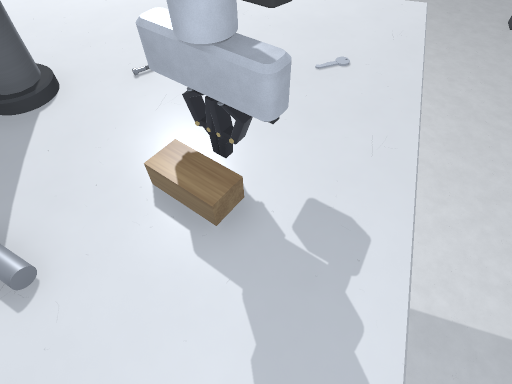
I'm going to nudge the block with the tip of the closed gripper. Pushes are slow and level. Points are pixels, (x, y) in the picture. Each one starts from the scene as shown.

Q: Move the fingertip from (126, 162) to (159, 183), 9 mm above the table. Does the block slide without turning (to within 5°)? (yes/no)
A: no

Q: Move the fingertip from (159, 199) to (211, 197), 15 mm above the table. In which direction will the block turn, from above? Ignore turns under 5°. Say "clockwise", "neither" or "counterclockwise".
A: counterclockwise

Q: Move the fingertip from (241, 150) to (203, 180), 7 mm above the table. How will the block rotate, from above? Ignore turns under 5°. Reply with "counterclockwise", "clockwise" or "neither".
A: neither

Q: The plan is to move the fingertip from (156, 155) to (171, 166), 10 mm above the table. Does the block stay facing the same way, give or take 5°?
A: Yes

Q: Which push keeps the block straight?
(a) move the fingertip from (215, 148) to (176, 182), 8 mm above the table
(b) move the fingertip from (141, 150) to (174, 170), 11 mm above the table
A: (b)

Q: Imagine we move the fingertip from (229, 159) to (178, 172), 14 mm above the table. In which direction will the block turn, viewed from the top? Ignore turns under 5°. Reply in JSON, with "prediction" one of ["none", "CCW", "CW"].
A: {"prediction": "CCW"}
